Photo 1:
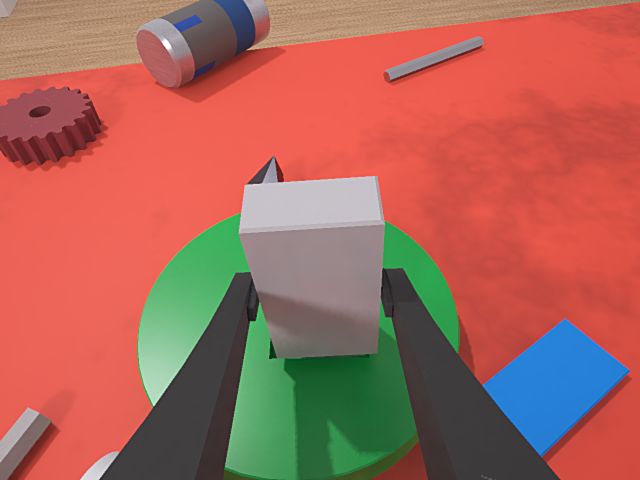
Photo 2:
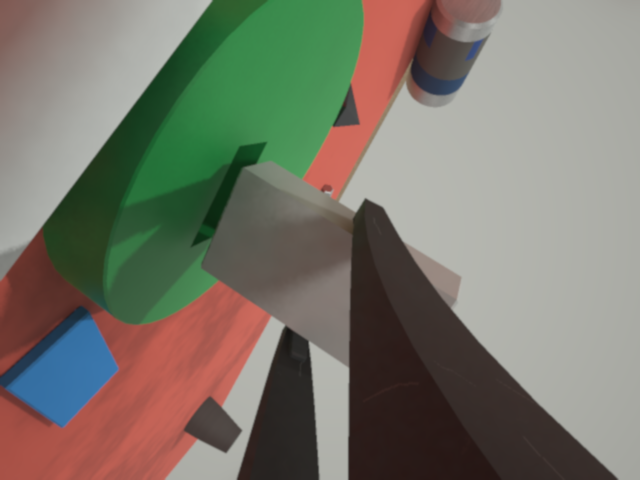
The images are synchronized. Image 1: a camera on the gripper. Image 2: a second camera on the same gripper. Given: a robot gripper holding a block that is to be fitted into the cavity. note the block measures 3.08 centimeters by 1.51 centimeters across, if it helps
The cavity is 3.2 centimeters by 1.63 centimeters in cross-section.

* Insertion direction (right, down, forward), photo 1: [0.02, 0.67, 0.75]
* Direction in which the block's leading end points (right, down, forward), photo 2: [-0.84, -0.52, 0.16]
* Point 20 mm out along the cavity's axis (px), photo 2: x=288, y=235
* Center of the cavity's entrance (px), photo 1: x=318, y=335
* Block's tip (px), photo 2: x=234, y=212
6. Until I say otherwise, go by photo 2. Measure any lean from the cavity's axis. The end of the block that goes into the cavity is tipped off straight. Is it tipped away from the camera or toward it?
away
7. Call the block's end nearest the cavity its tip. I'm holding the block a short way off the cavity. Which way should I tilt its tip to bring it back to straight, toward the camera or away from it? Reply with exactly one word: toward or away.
toward
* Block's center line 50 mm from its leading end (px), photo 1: x=314, y=231
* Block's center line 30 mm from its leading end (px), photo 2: x=327, y=272
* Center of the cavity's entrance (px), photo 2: x=229, y=194
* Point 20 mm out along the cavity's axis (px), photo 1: x=317, y=301
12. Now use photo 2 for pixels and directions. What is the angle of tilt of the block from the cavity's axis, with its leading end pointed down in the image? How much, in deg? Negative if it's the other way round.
2
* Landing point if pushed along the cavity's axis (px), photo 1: x=326, y=342
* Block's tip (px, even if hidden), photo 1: x=326, y=335
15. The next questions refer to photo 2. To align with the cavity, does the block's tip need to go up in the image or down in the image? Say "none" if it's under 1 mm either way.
Up
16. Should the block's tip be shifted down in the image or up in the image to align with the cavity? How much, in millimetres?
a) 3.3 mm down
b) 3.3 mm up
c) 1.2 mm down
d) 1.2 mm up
b
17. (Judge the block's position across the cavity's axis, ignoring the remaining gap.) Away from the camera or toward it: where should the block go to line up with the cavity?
Away from it
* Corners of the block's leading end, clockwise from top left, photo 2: x=241, y=168, x=266, y=162, x=227, y=249, x=201, y=263
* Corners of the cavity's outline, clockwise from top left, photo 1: x=272, y=315, x=365, y=313, x=369, y=357, x=269, y=358
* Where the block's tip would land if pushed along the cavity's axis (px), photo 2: x=220, y=203
